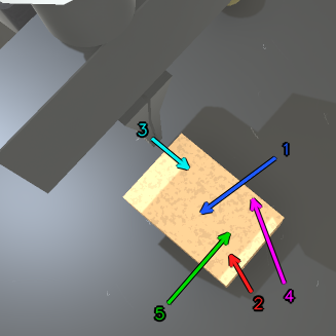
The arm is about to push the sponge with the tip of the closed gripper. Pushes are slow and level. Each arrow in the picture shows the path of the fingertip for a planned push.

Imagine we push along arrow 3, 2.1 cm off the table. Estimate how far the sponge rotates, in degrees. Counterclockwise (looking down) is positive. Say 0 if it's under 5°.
-6
